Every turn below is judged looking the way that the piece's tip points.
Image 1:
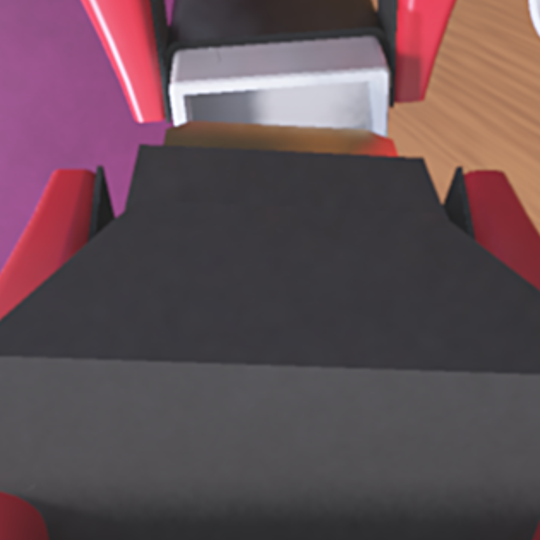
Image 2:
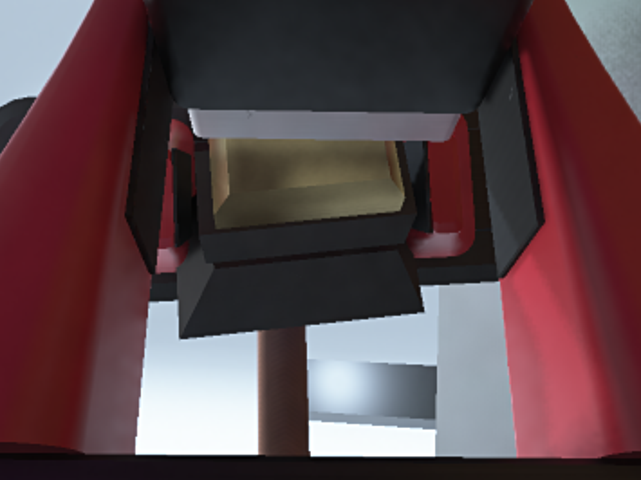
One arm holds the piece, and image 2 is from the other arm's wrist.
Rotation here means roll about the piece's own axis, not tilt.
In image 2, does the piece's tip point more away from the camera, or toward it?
Toward
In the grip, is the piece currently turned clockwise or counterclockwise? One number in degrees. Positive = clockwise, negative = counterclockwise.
3
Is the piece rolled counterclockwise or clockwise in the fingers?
Clockwise
